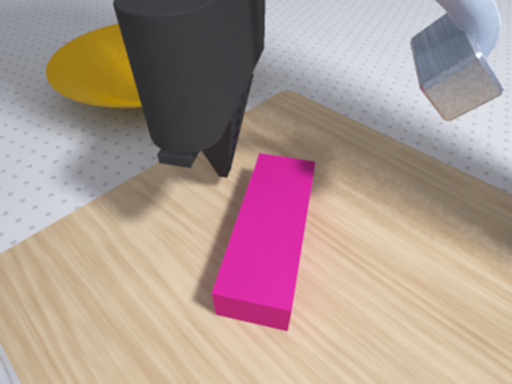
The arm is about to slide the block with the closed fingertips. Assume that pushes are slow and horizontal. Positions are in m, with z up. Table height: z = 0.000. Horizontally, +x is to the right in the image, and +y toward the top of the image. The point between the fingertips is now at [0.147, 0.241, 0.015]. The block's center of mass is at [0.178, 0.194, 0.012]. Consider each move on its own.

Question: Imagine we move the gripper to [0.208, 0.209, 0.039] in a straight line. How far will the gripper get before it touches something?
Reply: About 0.019 m

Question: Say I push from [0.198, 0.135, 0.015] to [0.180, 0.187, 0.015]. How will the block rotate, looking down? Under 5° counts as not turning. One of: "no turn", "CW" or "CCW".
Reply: CW

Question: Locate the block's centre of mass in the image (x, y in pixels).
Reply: [271, 229]

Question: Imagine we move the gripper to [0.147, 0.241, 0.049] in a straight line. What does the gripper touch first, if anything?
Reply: Nothing

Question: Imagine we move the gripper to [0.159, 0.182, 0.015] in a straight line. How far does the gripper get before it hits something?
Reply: About 0.039 m

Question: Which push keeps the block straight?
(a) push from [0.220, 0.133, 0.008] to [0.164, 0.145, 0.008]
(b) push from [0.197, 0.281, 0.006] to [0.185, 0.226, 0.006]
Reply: (b)

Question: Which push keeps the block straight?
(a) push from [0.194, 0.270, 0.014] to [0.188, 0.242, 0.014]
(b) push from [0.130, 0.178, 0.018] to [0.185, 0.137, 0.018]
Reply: (a)

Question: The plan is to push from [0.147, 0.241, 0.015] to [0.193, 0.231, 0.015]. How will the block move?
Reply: It slides, and turns clockwise by about 25° (seen from above).

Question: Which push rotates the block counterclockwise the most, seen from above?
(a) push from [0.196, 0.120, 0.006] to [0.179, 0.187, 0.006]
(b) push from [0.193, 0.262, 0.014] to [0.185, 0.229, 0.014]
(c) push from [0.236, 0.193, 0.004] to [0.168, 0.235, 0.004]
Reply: (c)
